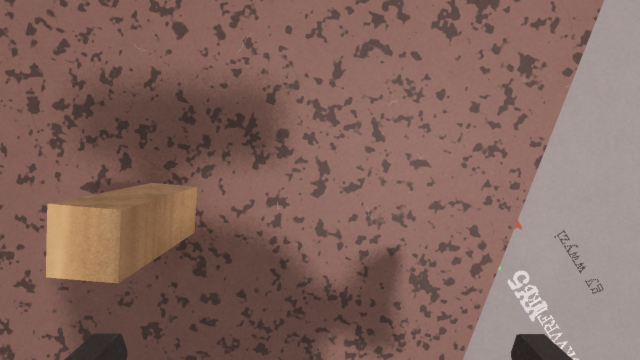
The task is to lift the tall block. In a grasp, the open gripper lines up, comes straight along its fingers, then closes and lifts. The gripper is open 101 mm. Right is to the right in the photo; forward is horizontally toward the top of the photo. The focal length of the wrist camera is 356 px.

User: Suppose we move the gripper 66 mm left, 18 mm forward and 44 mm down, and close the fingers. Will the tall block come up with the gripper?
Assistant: Yes.

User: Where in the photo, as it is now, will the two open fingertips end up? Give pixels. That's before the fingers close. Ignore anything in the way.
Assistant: [10, 233] and [277, 233]

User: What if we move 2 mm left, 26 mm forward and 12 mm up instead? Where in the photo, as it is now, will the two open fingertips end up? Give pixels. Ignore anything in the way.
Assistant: [77, 262] and [538, 263]

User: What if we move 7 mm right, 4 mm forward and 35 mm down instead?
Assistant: [196, 280] and [480, 281]

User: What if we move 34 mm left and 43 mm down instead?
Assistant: [95, 281] and [361, 282]

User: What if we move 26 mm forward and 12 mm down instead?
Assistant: [143, 232] and [494, 233]

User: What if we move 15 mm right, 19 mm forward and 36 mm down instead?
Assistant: [221, 237] and [504, 237]
